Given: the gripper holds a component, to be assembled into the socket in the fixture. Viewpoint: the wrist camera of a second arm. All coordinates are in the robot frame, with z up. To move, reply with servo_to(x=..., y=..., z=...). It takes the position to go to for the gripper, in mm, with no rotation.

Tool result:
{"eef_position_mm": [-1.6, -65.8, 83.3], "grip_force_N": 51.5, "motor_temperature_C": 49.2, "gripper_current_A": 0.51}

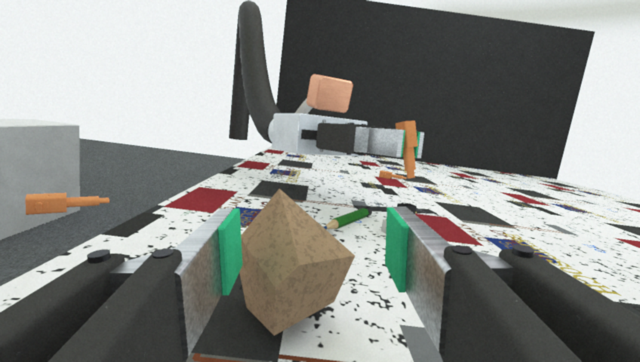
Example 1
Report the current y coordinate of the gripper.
-65.8
